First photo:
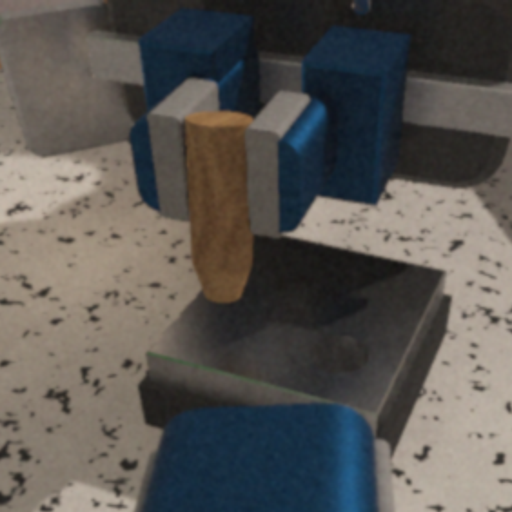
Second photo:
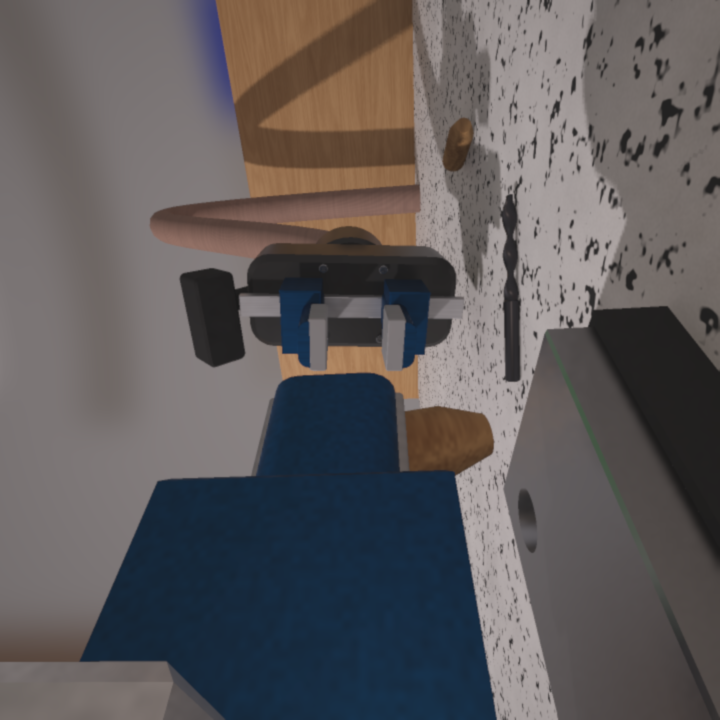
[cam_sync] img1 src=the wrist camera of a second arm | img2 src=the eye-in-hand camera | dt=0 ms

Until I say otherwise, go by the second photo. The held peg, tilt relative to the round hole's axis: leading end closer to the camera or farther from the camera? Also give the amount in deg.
Farther, 7°
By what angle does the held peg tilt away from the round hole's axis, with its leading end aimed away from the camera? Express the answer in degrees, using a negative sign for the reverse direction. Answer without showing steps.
7
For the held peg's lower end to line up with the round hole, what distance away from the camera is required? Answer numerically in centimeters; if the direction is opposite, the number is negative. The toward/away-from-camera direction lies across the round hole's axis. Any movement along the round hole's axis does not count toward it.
2.4
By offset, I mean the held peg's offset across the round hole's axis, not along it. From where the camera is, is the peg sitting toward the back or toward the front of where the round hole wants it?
front
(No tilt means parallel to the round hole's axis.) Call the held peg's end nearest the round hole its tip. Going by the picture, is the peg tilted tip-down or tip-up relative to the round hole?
tip-up
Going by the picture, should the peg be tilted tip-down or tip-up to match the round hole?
tip-down
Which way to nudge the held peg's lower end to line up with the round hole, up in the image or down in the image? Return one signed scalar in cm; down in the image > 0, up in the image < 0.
1.9
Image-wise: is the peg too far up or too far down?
Too far up
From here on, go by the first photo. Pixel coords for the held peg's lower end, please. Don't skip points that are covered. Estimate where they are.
(222, 295)
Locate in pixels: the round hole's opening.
(339, 353)
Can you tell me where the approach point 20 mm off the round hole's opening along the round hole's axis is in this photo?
(342, 289)
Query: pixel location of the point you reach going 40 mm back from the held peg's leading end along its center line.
(219, 130)
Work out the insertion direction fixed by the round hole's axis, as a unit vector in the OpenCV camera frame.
[-0.02, 0.71, 0.70]
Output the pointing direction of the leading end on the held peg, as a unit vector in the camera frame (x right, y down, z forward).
[-0.05, 0.83, 0.55]
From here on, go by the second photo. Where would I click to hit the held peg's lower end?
(485, 434)
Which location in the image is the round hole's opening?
(527, 519)
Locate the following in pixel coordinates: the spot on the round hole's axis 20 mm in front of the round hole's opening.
(446, 521)
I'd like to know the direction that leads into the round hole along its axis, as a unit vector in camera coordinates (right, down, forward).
[1.00, -0.05, -0.06]
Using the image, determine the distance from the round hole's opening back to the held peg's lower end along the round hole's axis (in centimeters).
1.3 cm
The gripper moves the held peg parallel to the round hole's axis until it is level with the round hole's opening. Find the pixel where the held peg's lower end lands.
(547, 431)
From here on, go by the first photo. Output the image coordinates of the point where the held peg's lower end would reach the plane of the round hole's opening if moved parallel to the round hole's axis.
(226, 335)
